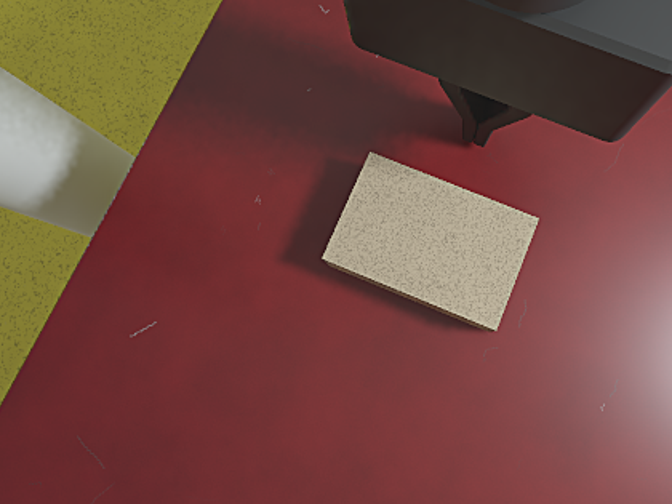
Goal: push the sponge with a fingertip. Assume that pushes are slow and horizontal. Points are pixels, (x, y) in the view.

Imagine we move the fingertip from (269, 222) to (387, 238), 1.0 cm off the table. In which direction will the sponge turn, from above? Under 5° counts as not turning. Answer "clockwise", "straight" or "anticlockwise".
straight
